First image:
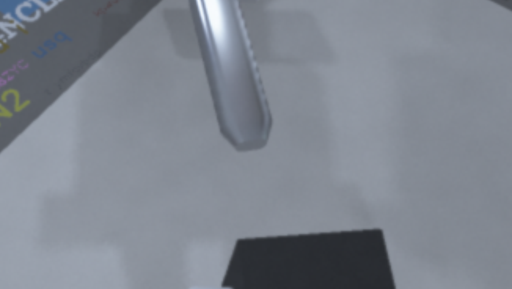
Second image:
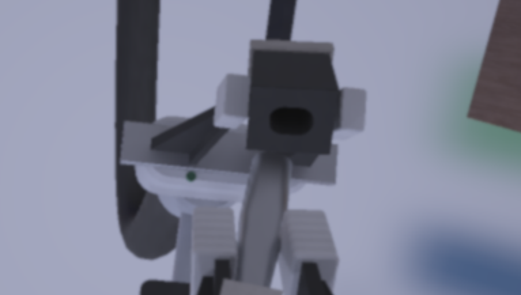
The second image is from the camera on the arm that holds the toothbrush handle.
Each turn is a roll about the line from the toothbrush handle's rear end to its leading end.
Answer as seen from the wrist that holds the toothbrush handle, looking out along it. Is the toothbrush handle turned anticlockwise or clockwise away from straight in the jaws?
clockwise

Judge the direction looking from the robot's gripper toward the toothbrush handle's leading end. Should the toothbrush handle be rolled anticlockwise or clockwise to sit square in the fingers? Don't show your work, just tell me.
anticlockwise
